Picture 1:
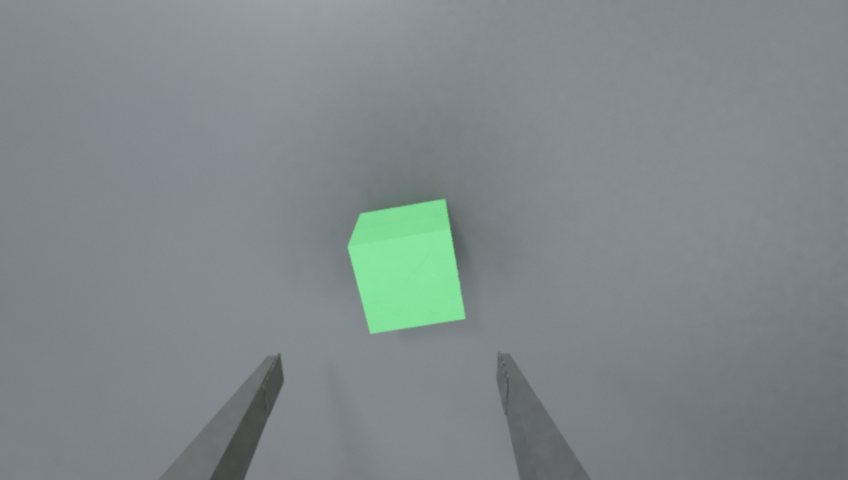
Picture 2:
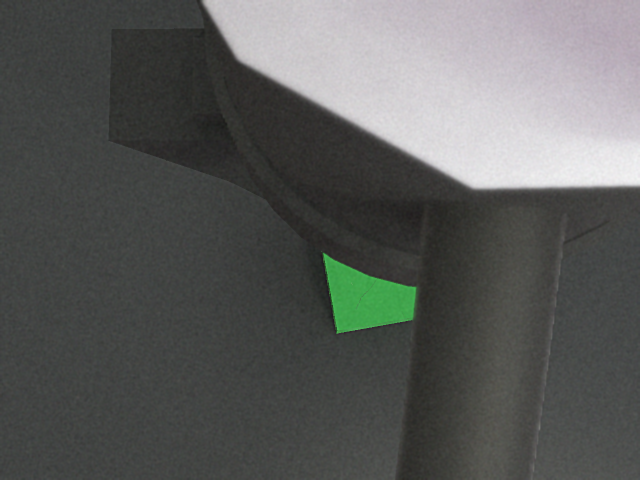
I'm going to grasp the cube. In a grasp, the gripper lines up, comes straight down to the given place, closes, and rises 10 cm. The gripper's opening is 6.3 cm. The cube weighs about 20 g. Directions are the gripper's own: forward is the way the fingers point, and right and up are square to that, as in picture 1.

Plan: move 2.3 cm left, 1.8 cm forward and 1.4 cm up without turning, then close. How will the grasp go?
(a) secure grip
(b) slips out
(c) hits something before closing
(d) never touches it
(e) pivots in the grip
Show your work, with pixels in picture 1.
Open fingertips: (221, 297) and (419, 296)
Their height above the table: 1.4 cm
Way in: a finger hits the cube at (419, 303).
Answer: c

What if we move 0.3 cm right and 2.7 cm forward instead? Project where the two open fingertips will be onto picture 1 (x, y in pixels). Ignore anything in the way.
(312, 318) and (493, 317)

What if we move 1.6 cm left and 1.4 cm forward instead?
(245, 340) and (441, 338)

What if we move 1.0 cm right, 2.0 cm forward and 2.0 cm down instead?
(335, 379) and (515, 377)
